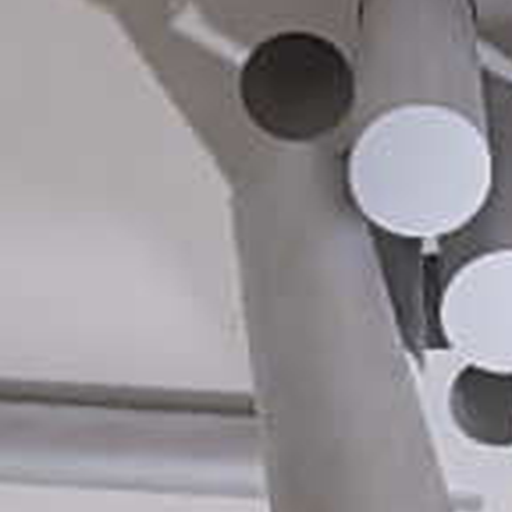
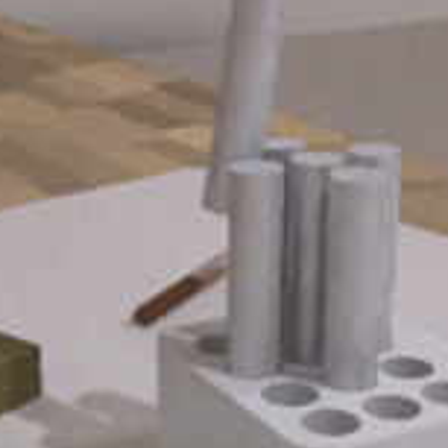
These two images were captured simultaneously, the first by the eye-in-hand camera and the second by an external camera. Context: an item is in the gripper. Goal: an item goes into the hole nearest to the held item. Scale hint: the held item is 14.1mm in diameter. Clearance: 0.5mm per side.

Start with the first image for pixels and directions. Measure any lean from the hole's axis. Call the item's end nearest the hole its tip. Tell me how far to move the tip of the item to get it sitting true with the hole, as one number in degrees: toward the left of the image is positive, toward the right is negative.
-8°
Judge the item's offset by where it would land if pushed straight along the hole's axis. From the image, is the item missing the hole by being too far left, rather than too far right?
No
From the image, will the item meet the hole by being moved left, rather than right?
Yes
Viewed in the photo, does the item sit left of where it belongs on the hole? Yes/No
No
